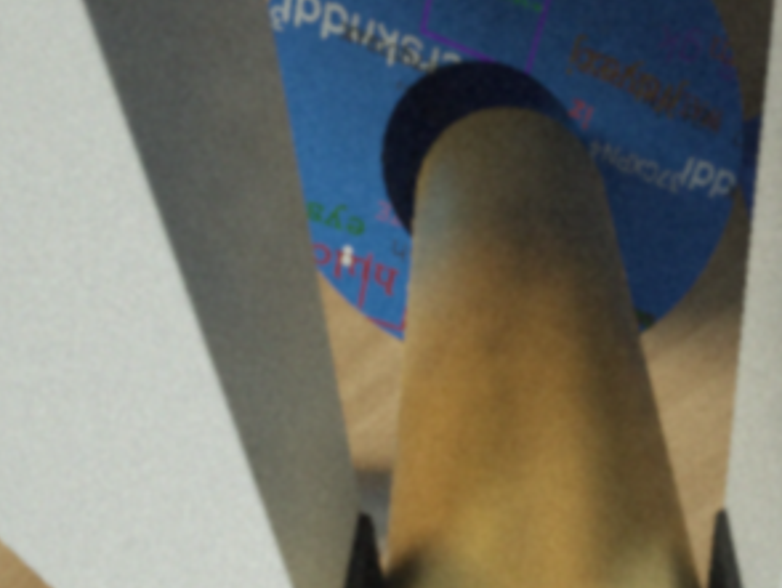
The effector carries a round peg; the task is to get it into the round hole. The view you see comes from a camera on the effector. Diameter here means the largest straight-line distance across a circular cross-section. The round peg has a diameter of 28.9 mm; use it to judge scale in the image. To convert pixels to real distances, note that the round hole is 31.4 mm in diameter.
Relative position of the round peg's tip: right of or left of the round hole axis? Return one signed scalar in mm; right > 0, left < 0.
4
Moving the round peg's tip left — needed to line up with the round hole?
Yes
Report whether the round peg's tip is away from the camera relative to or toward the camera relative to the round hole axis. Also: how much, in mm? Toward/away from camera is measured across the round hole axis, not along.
3 mm away
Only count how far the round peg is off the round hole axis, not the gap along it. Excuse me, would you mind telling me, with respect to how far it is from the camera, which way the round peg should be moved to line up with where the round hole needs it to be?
Nearer the camera
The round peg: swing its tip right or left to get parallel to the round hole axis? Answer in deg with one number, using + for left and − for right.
-2
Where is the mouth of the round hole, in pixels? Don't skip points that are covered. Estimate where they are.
(486, 177)
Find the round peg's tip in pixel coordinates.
(512, 207)
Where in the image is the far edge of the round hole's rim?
(483, 277)
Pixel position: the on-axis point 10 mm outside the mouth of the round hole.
(484, 203)
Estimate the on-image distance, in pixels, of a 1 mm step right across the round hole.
6.7
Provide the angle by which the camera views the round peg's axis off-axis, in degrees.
21
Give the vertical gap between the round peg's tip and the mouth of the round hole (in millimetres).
3
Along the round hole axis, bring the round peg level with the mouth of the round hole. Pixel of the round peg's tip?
(512, 200)
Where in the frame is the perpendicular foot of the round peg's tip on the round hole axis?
(486, 183)
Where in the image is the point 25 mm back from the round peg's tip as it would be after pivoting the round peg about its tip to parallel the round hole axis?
(511, 280)
